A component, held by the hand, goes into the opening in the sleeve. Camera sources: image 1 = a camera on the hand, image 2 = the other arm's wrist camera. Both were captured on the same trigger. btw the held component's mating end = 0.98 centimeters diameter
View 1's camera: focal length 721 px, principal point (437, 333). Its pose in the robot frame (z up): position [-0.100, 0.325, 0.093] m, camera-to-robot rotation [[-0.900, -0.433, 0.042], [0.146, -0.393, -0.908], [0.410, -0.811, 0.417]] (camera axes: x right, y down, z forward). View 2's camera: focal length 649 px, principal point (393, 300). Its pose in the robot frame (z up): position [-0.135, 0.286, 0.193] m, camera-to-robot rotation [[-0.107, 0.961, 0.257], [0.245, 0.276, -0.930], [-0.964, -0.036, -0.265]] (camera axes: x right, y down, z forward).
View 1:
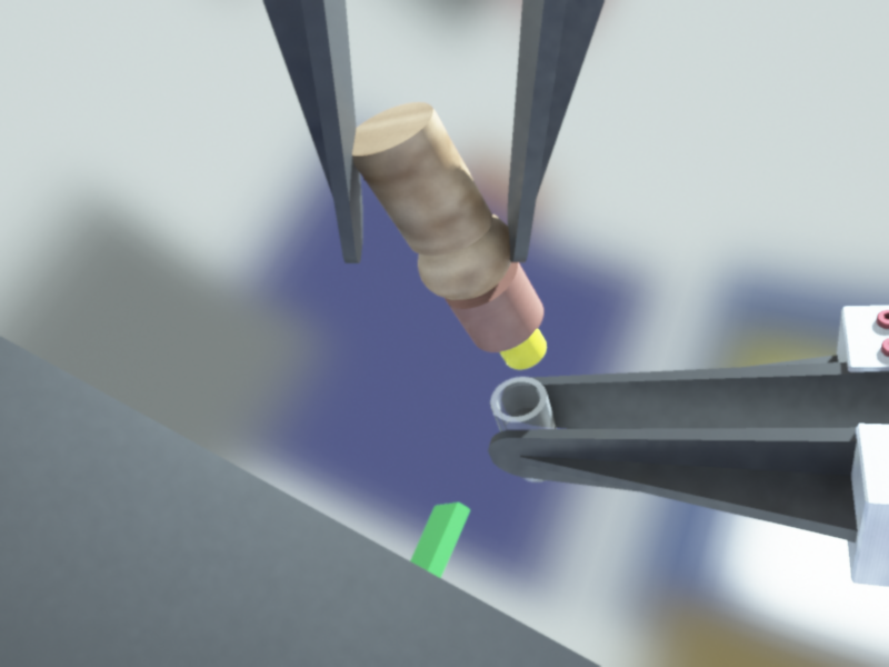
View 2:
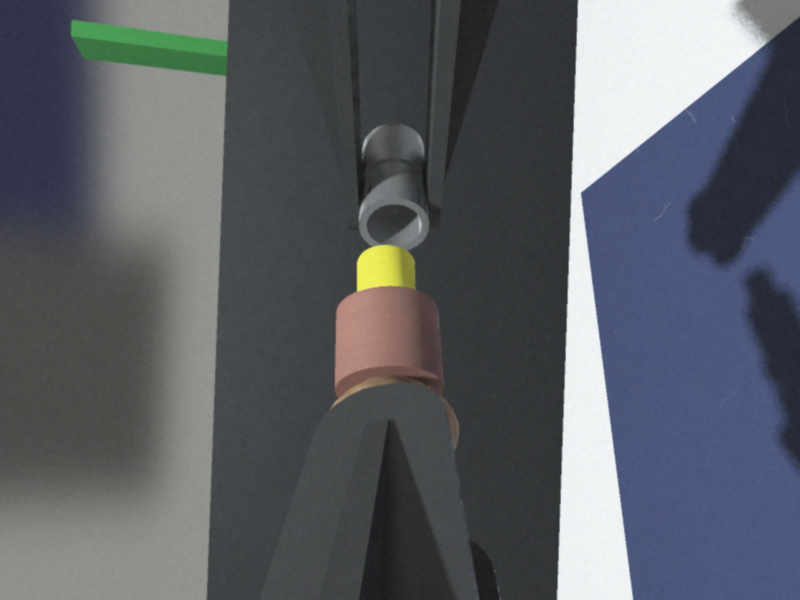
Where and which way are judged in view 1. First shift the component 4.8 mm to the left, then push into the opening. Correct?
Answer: No. Swing the component's tail end 11° to the right and 3° toward the viewer, pivoting on its tip. Then make that move, and slide it straight in.
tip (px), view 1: (526, 353)
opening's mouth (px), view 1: (518, 398)
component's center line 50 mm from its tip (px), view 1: (419, 180)
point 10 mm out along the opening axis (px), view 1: (509, 372)
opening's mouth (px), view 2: (394, 226)
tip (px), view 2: (385, 261)
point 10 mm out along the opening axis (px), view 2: (394, 261)
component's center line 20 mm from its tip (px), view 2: (388, 365)
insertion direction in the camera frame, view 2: [-0.01, -0.72, 0.69]
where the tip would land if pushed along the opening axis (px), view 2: (386, 207)
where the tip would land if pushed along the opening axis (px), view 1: (538, 394)
